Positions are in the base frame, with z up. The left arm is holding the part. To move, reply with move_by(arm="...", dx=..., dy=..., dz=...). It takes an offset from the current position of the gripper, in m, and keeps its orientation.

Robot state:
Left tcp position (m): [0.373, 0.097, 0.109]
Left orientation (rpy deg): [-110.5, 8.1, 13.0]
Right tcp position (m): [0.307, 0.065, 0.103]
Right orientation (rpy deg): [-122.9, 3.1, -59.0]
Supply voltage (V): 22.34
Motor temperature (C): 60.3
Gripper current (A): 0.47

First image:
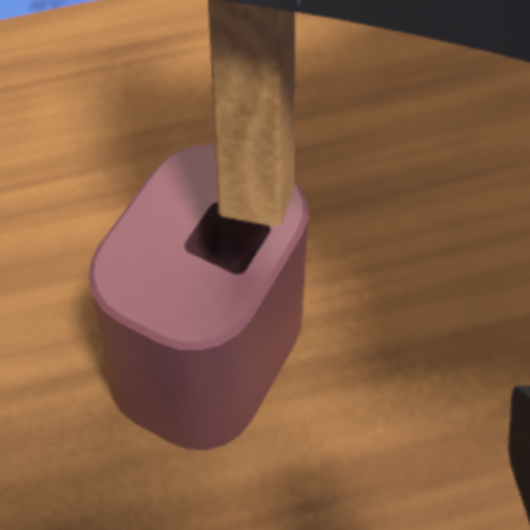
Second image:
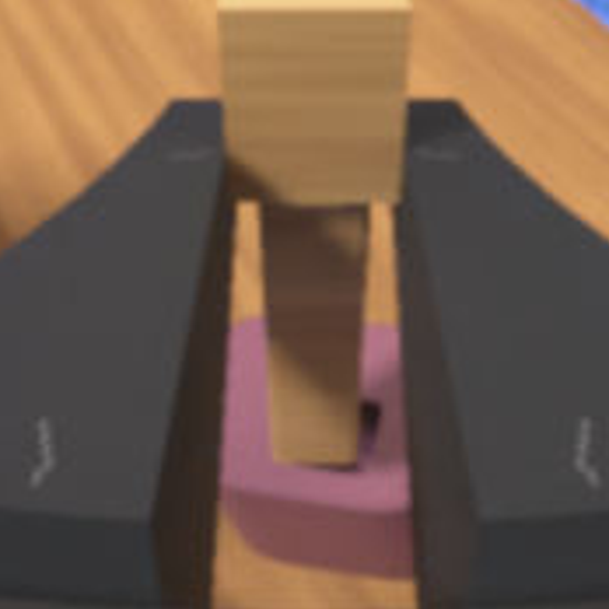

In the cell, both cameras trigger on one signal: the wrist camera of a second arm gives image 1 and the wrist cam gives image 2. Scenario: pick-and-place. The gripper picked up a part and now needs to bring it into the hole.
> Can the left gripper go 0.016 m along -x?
move_by(arm="left", dx=-0.016, dy=0.000, dz=0.000)

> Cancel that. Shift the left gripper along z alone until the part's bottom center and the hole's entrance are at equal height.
move_by(arm="left", dx=0.000, dy=0.000, dz=-0.015)
